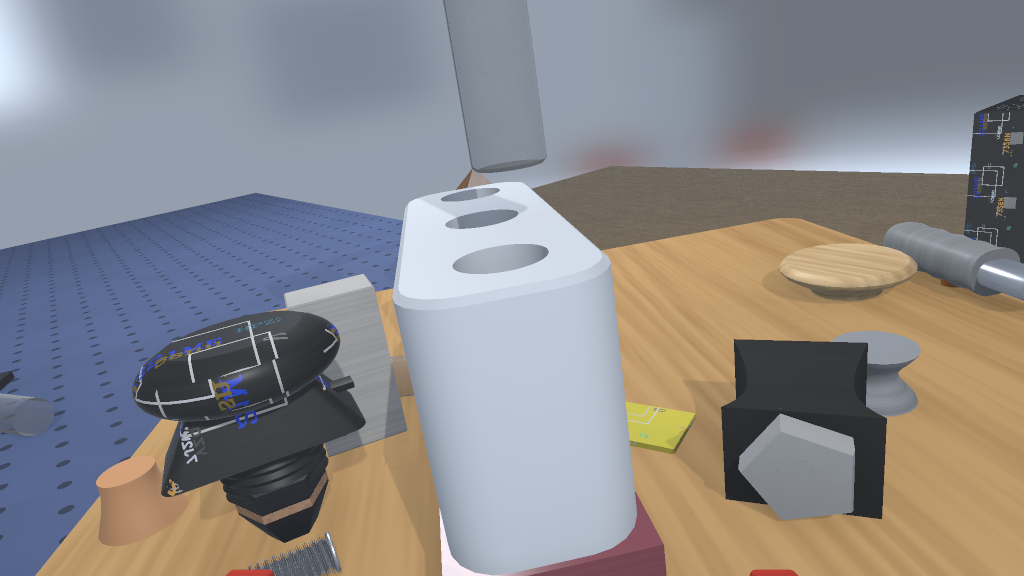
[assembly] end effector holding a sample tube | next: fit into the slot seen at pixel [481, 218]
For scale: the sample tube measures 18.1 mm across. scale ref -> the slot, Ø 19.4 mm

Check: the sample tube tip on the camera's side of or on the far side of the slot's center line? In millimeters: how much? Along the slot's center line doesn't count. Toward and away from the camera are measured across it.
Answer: Camera's side, 11.2 mm
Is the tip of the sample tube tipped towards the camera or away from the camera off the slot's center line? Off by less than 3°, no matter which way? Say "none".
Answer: none
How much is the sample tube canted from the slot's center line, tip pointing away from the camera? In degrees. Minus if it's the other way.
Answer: 0
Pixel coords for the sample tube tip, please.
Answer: [509, 165]
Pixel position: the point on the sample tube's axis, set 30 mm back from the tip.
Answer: [489, 30]
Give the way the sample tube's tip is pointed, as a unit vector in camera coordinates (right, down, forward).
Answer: [0.15, 0.94, 0.32]
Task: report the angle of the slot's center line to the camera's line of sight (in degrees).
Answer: 78°
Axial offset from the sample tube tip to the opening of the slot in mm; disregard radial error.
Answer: 13.8 mm
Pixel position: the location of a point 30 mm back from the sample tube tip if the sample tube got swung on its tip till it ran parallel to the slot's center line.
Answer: [489, 30]
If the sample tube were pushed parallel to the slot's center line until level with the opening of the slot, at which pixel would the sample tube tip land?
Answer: [518, 222]
